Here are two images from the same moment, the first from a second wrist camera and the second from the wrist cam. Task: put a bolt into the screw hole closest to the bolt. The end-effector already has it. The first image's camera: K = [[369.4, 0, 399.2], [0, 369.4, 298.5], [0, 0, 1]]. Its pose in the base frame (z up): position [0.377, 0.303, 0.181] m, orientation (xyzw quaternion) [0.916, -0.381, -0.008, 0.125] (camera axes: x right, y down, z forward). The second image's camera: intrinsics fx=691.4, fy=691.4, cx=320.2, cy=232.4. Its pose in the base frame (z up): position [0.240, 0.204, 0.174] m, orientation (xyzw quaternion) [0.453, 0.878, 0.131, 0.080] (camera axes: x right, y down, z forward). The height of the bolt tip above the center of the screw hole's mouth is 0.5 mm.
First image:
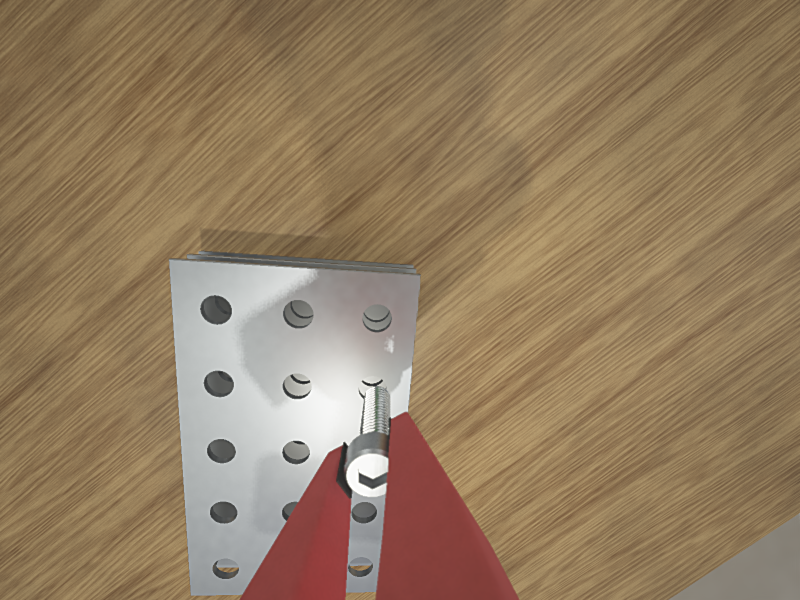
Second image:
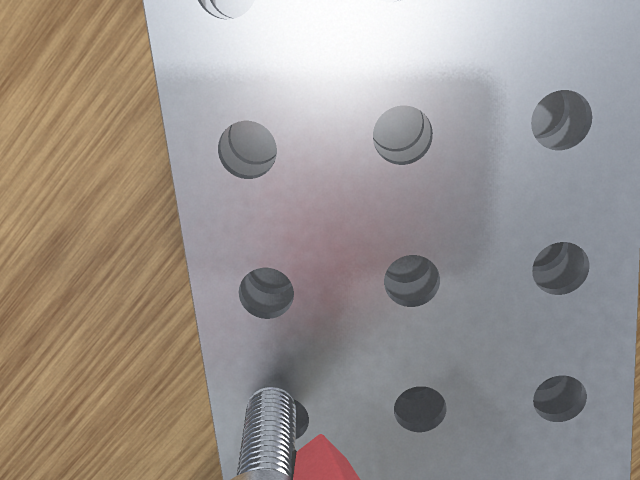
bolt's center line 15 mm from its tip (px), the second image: (268, 443)
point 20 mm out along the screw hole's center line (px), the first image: (372, 413)
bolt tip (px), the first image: (377, 397)
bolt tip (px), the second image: (271, 408)
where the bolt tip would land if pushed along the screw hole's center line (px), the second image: (271, 407)
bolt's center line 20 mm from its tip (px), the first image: (375, 423)
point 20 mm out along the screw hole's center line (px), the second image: (276, 472)
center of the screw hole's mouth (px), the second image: (283, 419)

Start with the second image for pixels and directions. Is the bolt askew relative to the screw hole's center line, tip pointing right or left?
left

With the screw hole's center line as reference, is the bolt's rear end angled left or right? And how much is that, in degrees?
2° right
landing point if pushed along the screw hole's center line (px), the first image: (377, 396)

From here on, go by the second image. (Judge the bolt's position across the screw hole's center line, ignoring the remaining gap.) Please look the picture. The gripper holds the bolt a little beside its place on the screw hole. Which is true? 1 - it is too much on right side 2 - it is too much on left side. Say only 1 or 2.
2

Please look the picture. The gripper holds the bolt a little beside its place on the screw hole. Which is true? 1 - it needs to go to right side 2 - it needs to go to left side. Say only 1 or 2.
1

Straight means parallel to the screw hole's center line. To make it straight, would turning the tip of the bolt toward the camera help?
Yes

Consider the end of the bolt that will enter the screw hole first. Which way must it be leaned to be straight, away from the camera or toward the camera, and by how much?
Toward the camera, 3°
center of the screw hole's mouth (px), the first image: (372, 389)
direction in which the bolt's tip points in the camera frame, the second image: [-0.03, -0.26, 0.96]

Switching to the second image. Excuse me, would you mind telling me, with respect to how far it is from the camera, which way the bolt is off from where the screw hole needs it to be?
Too near the camera

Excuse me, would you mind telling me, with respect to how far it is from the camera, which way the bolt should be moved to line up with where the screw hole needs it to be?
Farther from the camera

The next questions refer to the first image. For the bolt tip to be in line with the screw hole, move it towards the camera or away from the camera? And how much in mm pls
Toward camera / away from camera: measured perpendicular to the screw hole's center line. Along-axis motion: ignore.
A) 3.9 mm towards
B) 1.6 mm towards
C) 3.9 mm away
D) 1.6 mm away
A

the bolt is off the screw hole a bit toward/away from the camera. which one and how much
away, 3.9 mm
